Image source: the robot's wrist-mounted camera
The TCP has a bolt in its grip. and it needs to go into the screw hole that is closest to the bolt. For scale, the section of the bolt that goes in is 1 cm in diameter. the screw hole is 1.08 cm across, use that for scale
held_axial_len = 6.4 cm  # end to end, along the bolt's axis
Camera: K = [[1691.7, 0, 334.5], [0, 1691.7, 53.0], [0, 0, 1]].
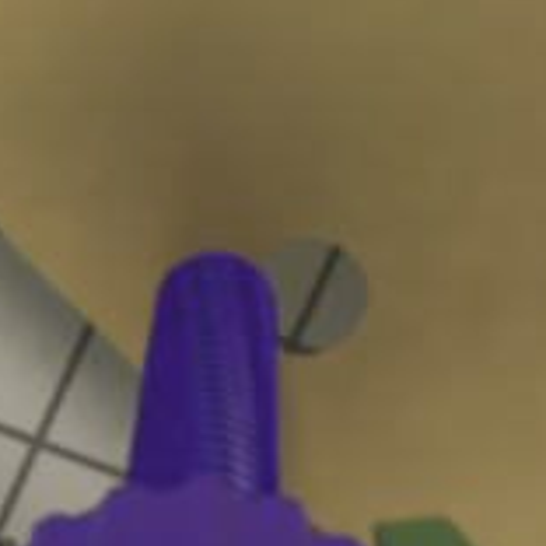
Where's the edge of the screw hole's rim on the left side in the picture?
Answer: [239, 311]

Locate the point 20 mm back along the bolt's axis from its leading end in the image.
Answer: [207, 408]

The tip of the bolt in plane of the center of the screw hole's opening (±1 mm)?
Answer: Yes

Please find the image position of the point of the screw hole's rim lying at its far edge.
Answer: [313, 363]

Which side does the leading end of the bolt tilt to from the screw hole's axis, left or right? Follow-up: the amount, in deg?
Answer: Right, 3°

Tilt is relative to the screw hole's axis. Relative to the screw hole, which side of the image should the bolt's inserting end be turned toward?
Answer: Left

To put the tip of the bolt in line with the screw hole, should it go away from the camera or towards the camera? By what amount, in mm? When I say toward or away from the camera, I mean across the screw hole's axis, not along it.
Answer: Away, 1.0 mm

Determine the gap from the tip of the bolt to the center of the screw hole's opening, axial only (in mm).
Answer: 0.4 mm

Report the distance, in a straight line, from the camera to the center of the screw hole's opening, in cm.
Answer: 13.9 cm

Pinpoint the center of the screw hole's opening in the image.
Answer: [304, 301]

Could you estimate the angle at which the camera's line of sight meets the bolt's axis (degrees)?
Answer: 21°

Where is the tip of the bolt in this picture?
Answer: [215, 305]

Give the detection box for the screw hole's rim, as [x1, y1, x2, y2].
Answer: [238, 238, 370, 363]

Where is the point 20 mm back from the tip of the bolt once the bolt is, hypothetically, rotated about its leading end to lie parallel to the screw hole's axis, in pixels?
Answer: [221, 402]

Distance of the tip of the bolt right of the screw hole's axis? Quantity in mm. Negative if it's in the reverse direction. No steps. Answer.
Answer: -7.2

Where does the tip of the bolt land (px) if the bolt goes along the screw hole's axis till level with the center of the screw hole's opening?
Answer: [215, 303]
